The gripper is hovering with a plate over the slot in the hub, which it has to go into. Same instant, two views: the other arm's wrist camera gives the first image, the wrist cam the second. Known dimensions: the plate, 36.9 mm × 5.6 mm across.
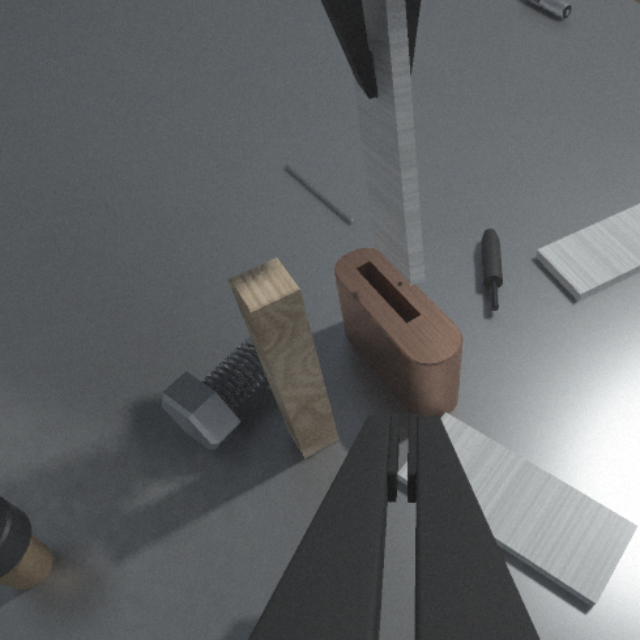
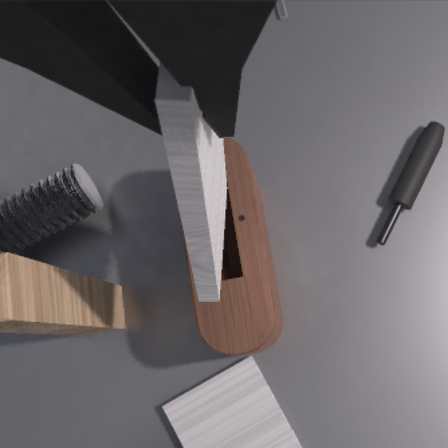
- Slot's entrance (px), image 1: (387, 290)
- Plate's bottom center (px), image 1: (398, 262)
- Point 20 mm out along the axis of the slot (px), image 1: (384, 257)
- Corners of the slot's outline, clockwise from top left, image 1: (355, 268), (369, 261), (421, 314), (406, 323)
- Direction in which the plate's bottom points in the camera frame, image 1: [0.08, 0.77, 0.64]
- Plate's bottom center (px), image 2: (213, 242)
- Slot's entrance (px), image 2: (222, 221)
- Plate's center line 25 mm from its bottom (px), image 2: (208, 201)
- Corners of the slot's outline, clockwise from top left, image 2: (201, 167), (223, 163), (243, 276), (220, 280)
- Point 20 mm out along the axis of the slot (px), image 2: (213, 209)
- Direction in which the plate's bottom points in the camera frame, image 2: [-0.15, 0.44, 0.89]
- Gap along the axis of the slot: 2.6 cm
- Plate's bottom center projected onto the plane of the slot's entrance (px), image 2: (225, 254)
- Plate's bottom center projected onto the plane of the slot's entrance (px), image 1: (400, 307)

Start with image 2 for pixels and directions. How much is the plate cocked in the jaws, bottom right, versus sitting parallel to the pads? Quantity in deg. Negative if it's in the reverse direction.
-9

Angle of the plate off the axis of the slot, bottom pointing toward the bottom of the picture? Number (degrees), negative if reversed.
17

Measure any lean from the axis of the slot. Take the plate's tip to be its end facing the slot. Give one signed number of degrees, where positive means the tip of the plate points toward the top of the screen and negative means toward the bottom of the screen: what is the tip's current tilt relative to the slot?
-17

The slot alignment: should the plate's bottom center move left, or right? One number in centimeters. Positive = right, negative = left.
-0.1

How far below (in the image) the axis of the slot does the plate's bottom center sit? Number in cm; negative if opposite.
1.1

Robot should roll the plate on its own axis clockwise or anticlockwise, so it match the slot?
anticlockwise

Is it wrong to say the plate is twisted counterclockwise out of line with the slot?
Yes

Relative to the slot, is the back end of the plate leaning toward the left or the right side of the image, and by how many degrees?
Toward the right side, 4 degrees

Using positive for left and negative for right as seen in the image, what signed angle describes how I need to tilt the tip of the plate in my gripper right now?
-4°
